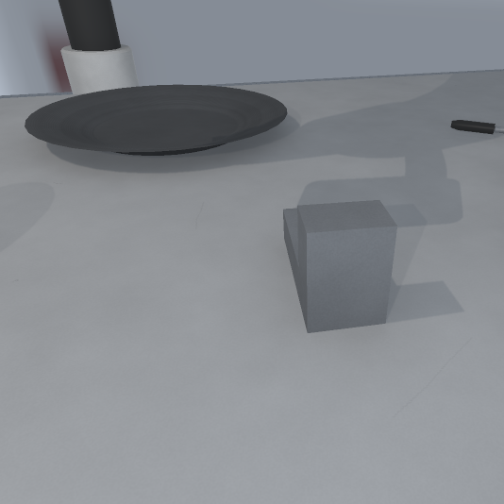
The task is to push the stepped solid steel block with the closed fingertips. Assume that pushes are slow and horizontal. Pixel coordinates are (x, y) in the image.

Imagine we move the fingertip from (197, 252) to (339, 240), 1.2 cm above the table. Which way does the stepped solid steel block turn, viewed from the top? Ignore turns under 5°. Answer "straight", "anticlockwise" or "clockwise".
clockwise
